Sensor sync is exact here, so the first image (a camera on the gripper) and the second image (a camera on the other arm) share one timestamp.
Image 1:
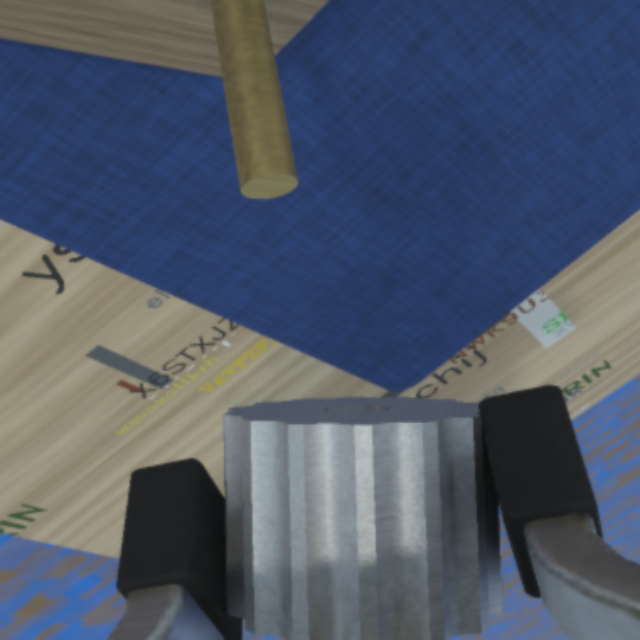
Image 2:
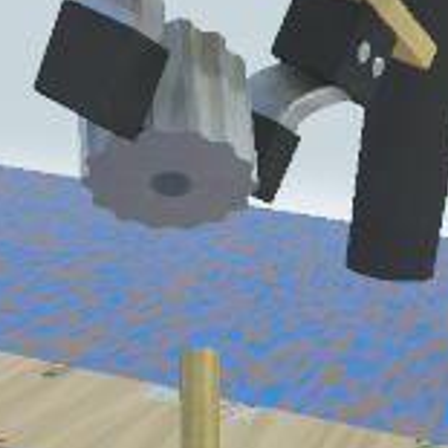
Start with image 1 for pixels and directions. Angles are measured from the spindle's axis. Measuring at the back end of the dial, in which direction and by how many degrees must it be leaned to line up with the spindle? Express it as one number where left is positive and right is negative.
-8.9°
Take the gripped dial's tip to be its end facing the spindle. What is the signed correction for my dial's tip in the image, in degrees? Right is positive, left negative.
-8.9°
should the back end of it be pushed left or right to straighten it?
right
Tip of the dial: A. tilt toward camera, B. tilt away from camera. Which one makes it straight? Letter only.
B
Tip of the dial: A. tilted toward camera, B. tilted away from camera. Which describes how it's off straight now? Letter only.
A
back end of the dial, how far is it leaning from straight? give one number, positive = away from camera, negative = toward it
+15.3°
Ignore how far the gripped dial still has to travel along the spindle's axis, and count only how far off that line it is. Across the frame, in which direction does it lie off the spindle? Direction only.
right
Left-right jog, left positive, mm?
6.1 mm
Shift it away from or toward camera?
Toward
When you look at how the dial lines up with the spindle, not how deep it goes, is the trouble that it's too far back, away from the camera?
Yes
